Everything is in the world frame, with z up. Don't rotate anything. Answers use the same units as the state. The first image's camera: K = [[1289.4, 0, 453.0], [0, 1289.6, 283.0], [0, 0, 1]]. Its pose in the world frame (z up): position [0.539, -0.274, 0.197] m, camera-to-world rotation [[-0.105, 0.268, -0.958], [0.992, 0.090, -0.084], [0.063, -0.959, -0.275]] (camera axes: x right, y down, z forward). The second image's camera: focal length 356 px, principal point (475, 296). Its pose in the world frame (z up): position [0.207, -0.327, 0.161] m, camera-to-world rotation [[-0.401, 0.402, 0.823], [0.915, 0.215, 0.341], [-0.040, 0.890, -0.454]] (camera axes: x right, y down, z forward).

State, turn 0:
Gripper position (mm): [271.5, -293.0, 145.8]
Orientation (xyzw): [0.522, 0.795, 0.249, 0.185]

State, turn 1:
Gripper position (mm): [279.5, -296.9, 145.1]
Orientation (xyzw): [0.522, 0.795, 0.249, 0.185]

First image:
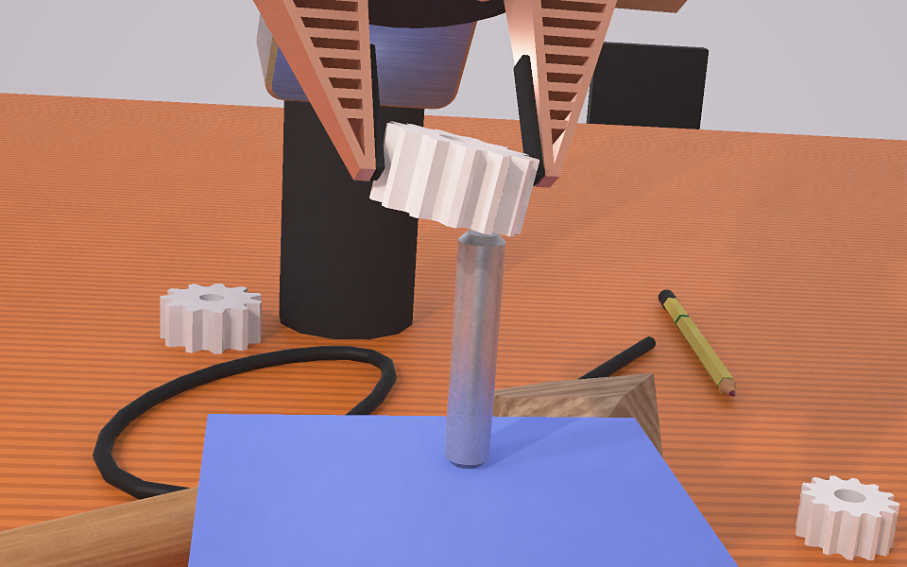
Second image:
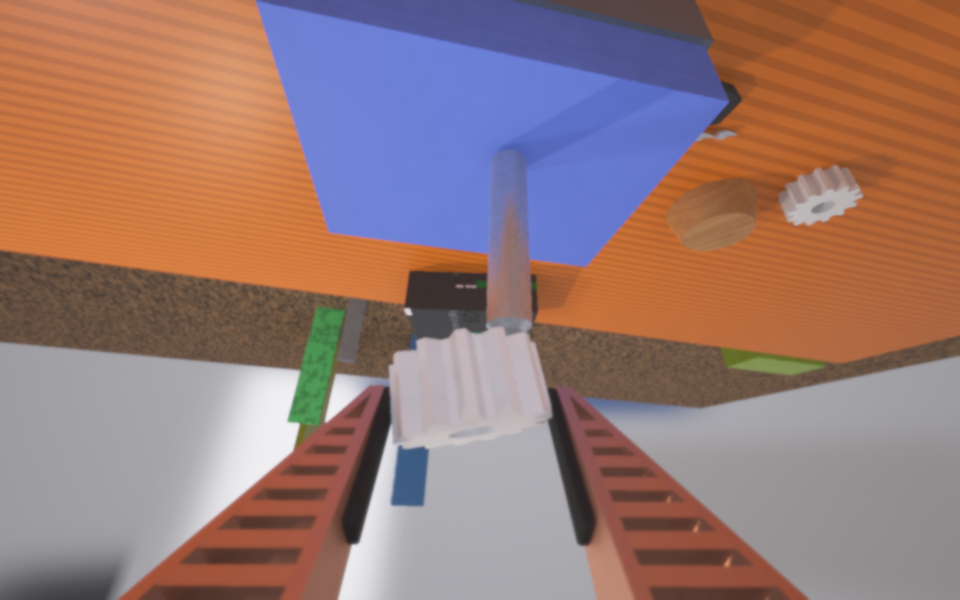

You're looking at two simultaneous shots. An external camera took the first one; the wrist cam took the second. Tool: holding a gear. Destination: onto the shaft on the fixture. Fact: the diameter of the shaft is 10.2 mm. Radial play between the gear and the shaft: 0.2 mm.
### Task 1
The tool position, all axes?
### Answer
[279.5, -296.9, 145.1]
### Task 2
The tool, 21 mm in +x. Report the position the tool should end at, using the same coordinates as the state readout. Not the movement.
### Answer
[300.5, -296.9, 145.1]
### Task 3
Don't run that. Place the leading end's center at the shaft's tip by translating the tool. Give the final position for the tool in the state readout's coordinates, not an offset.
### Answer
[272.2, -289.3, 140.2]
